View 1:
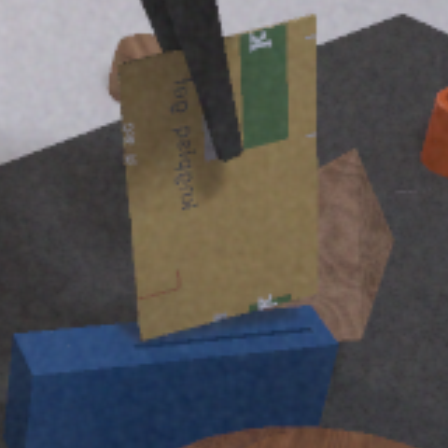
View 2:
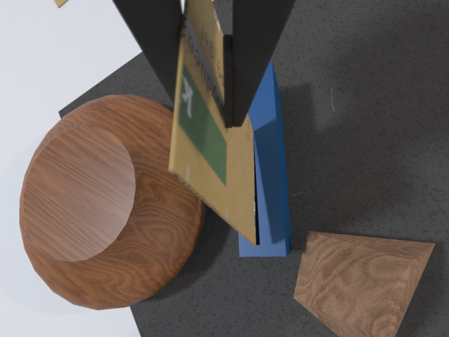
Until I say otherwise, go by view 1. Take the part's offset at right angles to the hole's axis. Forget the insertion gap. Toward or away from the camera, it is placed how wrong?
Too far away from the camera
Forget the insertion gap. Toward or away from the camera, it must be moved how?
Toward the camera
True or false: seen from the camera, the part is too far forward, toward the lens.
False
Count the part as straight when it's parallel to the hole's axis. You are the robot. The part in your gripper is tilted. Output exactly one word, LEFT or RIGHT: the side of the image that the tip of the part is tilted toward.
RIGHT
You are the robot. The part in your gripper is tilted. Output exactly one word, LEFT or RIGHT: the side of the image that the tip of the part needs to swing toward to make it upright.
LEFT
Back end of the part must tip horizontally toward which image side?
Right
